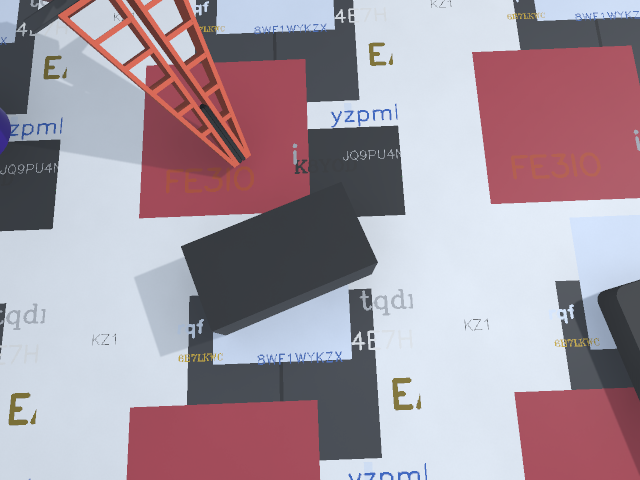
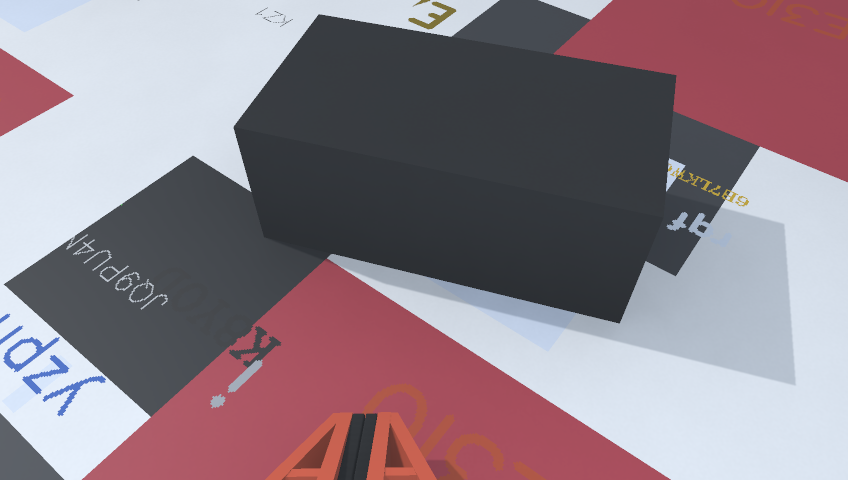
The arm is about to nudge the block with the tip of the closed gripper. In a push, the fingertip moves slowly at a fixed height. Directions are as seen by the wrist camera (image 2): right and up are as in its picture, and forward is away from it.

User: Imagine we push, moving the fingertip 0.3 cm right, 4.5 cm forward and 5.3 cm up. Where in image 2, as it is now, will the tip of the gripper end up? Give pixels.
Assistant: [393, 185]

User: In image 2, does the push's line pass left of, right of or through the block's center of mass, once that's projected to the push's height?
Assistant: Left of it

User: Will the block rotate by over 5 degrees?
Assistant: Yes
